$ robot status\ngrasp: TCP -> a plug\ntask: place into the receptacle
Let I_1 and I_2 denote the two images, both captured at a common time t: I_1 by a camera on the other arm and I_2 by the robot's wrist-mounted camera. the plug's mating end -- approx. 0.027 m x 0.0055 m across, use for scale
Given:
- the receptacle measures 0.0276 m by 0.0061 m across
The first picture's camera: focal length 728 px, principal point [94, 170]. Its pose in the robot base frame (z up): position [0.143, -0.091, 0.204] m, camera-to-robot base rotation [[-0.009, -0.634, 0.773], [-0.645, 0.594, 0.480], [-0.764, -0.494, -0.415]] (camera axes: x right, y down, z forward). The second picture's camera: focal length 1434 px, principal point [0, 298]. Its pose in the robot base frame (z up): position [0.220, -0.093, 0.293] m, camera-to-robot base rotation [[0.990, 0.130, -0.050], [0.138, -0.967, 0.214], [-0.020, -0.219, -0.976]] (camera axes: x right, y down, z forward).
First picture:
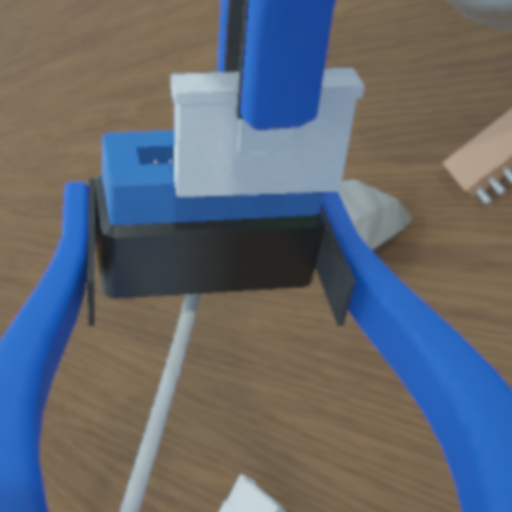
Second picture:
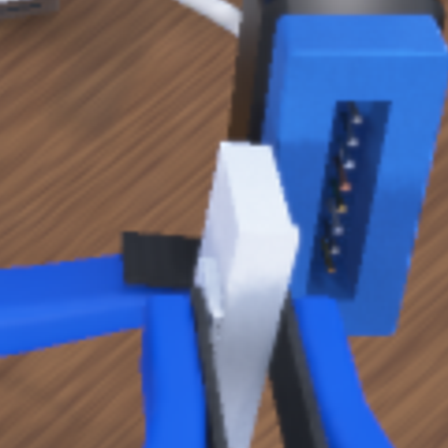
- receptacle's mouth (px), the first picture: [211, 152]
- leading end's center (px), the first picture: [255, 185]
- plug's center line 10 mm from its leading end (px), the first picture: [260, 135]
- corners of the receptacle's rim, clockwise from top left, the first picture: [135, 147], [278, 140], [288, 157], [140, 164]
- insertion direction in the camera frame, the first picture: [0.00, 0.83, 0.56]
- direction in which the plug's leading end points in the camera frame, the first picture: [0.04, 0.83, 0.56]
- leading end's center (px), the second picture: [224, 244]
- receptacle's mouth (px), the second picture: [345, 205]
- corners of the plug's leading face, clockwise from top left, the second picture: [220, 140], [269, 145], [228, 338], [183, 335]
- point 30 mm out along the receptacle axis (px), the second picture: [395, 374]
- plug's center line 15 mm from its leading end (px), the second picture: [238, 319]
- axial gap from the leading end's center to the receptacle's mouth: 1.8 mm
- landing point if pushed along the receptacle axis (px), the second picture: [223, 235]
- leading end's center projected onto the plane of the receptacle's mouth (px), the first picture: [253, 194]
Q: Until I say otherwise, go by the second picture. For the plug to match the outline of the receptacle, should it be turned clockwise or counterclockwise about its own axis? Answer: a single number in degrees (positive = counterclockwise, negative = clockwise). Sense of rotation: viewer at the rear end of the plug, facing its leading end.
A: 4.8
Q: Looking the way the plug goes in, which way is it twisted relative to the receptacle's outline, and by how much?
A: Clockwise, 4.8°
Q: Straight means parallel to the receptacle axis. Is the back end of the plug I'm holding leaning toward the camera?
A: Yes.
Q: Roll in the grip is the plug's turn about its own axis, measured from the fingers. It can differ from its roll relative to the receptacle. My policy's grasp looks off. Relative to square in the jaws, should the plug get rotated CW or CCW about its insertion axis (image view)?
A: CCW
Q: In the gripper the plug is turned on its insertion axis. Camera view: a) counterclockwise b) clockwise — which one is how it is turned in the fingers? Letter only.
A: b
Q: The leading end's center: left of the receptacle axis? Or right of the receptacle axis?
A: left
